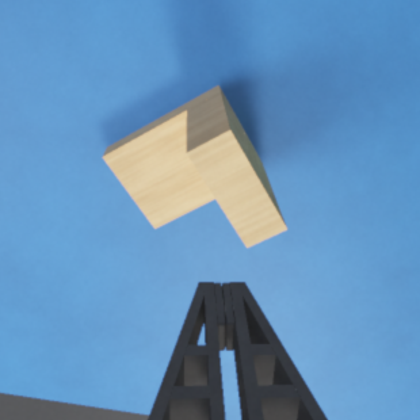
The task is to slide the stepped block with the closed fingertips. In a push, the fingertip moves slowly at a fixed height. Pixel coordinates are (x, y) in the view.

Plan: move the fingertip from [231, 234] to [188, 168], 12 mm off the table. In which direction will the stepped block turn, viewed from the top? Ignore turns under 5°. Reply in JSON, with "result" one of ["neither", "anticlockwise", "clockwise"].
{"result": "clockwise"}
